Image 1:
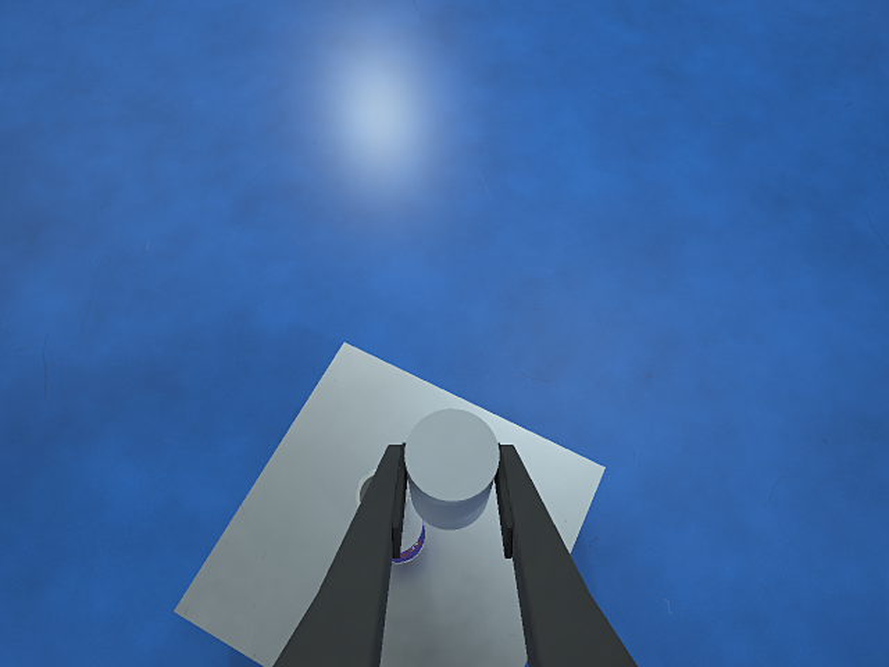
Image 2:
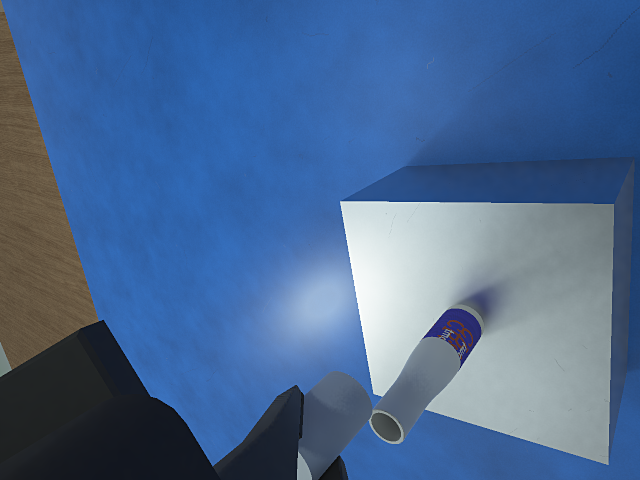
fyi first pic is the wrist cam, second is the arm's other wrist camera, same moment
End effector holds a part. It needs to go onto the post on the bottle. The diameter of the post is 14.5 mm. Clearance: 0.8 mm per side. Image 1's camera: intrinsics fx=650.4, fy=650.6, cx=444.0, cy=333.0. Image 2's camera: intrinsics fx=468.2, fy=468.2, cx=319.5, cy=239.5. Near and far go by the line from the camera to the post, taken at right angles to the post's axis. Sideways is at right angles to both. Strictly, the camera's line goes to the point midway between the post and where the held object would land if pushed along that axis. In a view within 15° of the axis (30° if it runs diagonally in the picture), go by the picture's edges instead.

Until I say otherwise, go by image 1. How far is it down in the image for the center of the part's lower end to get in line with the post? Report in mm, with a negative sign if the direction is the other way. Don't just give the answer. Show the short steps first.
Leading end at (449, 490), post at (381, 495)
Gap along the axis ≈ 7.6 mm
Pushed straight on, it lands at (449, 496)
Its miss has a component of 0.7 px down in the image
Scale that way ≈ 3.79 px/mm
Offset = 0.7 / 3.79 = 0.2 mm
Final answer: -0.2
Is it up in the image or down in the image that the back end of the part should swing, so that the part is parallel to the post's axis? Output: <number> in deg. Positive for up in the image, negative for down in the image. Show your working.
Leading end at (449, 490)
30 mm back along its center line: (451, 455)
If it were straight, that would be at (450, 460)
The difference has a component of 4.7 px up in the image
At about 4.6 px/mm, that's 4.7 / 4.6 = 1.0 mm
Its back end leans asin(1.0 / 30) = 2° that way, so its leading end points down in the image
Final answer: -2
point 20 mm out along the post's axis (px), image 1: (374, 478)
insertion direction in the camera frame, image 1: [0.00, 0.43, 0.90]
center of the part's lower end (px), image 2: (347, 396)
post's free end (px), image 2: (385, 427)
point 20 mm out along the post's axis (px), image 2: (355, 467)
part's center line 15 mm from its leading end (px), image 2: (320, 424)
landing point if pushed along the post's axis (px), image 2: (359, 383)
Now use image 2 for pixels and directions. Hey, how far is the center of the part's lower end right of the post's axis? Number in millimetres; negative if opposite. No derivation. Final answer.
-16.1
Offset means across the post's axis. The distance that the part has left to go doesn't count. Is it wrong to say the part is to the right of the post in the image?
Yes
